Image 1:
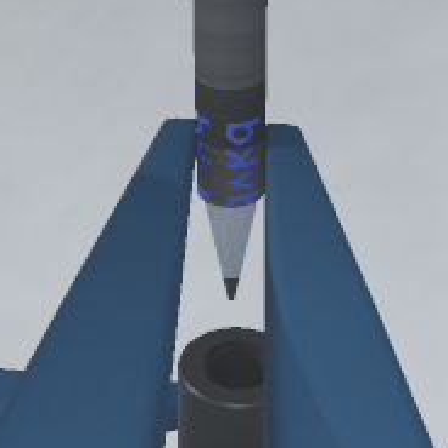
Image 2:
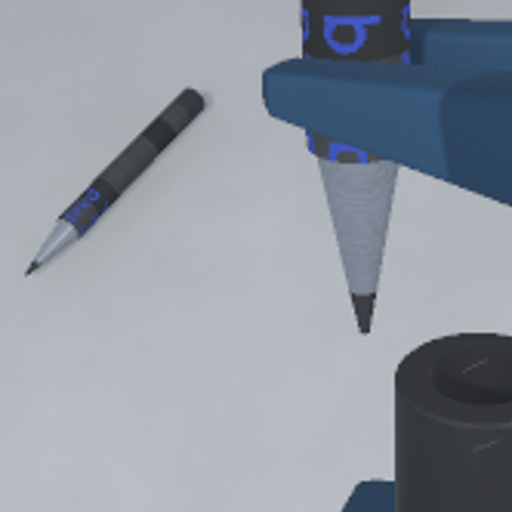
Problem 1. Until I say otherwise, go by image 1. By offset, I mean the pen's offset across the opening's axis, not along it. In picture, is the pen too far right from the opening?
No
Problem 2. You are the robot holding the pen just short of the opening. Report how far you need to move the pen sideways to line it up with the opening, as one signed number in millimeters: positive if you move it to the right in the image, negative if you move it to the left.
+2 mm
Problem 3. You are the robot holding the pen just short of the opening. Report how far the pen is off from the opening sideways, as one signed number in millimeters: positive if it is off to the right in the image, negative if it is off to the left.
-2 mm
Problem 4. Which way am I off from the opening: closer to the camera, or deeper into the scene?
Deeper into the scene.
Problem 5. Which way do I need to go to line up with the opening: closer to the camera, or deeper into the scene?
Closer to the camera.
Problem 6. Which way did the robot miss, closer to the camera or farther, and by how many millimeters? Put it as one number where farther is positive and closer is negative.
+13 mm
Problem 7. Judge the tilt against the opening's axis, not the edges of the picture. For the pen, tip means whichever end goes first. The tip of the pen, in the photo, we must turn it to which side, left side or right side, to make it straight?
left
